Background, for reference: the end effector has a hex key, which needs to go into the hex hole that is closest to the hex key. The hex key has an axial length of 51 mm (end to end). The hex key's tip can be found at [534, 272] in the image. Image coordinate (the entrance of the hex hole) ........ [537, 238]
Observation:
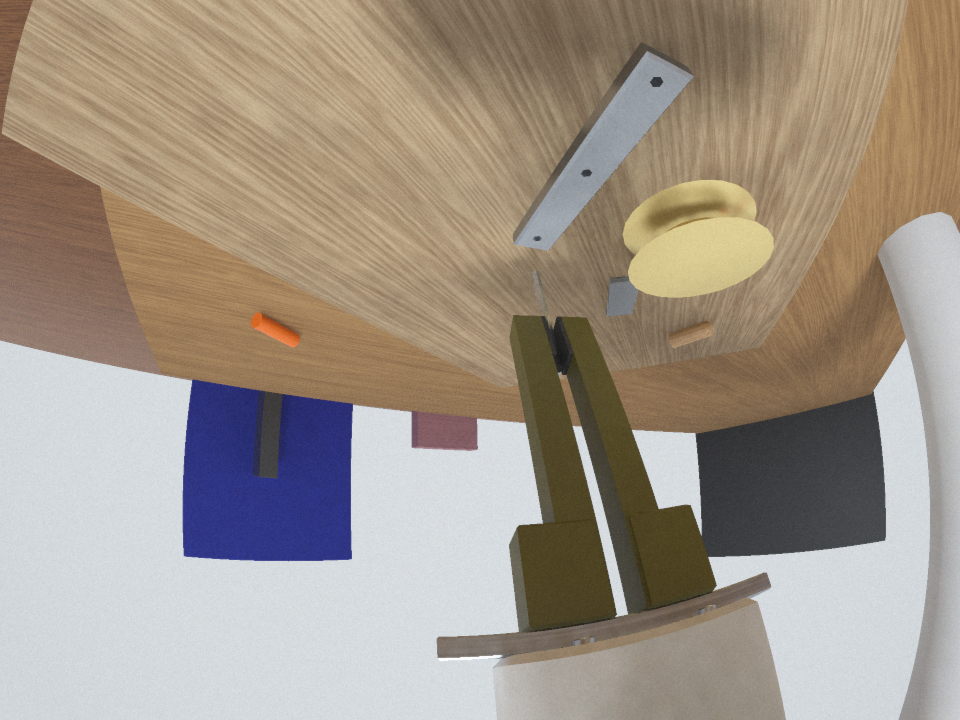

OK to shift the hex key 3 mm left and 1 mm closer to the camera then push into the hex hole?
Not yet. That move goes the wrong way. Swing the hex key's back end 7° left and 5° farther from the camera, pivoting on its leading end. Twist it 10° clockwise, as seen from its back end. Shift the hex key 3 mm right and 1 mm closer to the camera. Then guide it straight in.
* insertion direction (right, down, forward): [-0.02, -0.95, 0.30]
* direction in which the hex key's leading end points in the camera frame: [-0.12, -0.91, 0.39]
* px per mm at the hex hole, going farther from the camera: 1.2
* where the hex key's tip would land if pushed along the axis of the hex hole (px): [531, 239]
